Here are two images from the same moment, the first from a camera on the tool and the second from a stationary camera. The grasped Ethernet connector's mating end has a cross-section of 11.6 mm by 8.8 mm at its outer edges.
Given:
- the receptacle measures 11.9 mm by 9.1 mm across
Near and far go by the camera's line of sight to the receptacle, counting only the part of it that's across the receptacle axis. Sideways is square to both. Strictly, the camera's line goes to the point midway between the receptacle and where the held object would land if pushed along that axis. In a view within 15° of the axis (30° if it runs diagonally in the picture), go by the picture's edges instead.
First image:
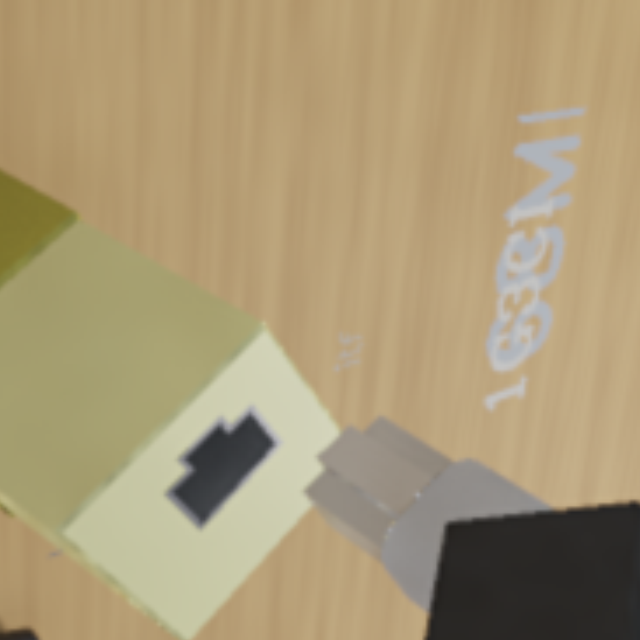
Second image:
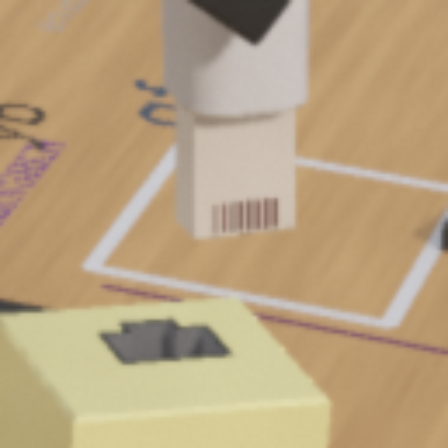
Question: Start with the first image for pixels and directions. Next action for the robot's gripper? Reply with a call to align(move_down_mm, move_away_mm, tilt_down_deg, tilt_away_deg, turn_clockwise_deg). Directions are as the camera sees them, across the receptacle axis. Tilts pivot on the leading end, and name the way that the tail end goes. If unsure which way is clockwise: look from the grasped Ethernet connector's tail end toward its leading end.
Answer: align(7.1, -1.2, -2, 4, -1)
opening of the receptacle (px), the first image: (226, 467)
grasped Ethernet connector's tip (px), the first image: (352, 468)
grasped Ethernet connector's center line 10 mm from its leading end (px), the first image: (411, 508)
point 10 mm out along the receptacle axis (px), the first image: (284, 505)
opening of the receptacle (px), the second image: (165, 344)
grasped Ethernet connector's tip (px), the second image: (234, 224)
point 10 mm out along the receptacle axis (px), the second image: (172, 261)
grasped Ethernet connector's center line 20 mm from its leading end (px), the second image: (234, 53)
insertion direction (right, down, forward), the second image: [-0.04, 0.96, 0.29]
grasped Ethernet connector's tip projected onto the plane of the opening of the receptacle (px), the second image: (224, 338)
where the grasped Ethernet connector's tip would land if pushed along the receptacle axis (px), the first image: (270, 418)
